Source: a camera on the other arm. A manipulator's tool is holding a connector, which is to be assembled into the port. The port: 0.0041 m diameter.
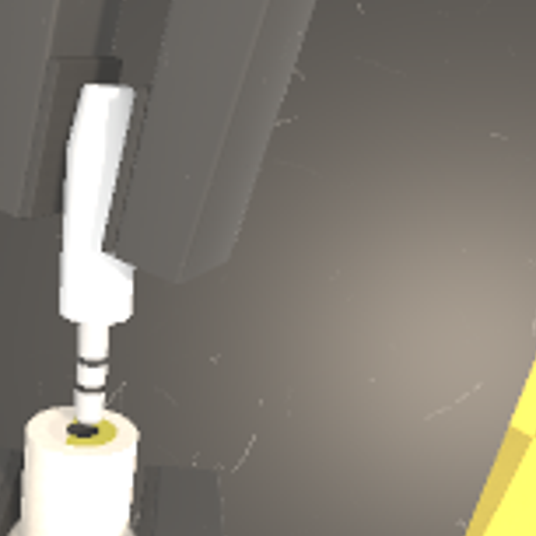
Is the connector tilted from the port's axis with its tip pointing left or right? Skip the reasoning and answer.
right

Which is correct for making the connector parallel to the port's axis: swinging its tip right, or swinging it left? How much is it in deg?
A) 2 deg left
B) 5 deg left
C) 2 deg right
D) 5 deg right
A

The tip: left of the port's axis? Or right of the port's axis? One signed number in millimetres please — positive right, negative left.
+0.6

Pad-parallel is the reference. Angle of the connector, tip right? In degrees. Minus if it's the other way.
+10

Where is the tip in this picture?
(88, 420)

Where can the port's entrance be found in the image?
(82, 430)

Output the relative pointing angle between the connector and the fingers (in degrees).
10 deg

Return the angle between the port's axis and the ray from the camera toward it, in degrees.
63 deg

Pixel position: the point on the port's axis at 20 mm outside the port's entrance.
(96, 273)

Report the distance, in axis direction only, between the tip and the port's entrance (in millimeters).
0.9 mm

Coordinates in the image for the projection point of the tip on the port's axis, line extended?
(83, 423)

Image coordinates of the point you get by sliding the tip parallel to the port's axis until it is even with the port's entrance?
(88, 427)

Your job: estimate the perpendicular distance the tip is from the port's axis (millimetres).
1.1 mm
